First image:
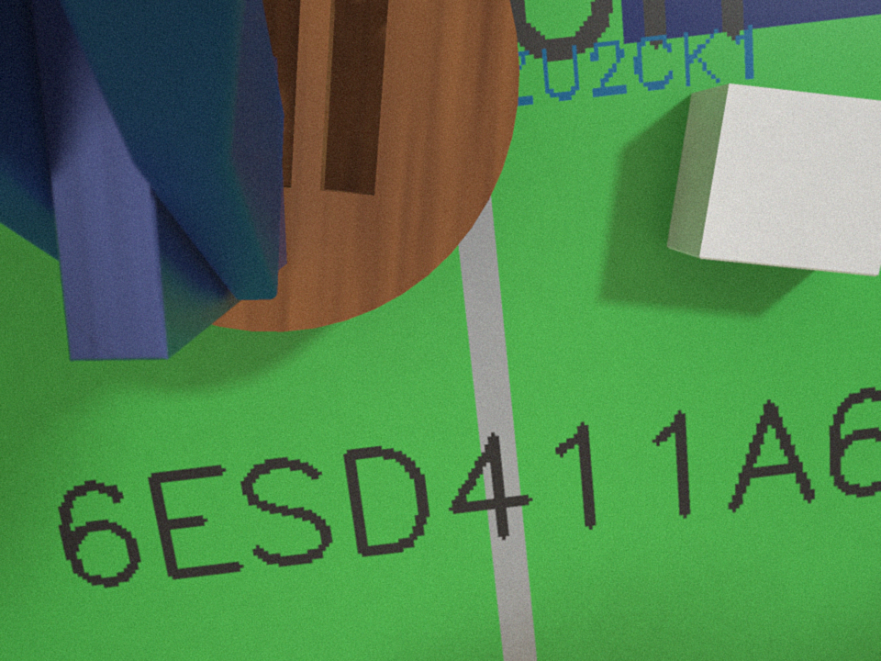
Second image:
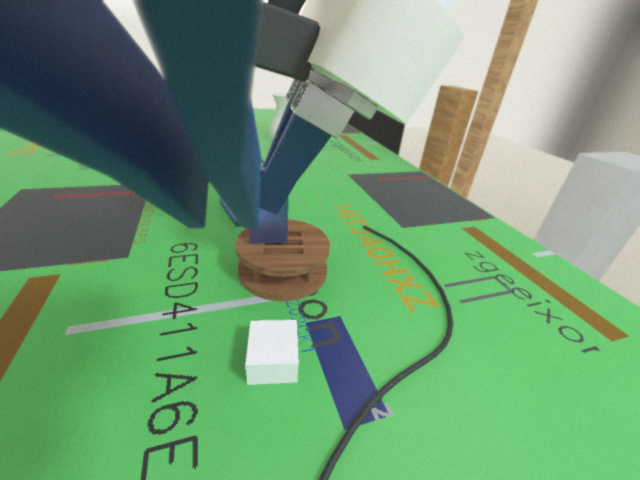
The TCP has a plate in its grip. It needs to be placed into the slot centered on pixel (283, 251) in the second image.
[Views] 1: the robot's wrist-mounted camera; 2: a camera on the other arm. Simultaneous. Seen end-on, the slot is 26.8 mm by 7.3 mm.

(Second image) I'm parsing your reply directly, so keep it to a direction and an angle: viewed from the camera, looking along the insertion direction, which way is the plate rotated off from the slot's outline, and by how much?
counterclockwise 6°
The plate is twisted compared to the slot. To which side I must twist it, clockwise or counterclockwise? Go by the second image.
Clockwise
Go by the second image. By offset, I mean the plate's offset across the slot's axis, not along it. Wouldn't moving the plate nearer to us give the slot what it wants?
Yes
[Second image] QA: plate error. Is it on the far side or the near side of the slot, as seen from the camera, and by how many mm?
Far side, 12 mm
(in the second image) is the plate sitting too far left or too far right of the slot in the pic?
too far left
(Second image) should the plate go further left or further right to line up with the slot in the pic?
further right
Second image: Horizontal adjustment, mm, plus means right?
11 mm
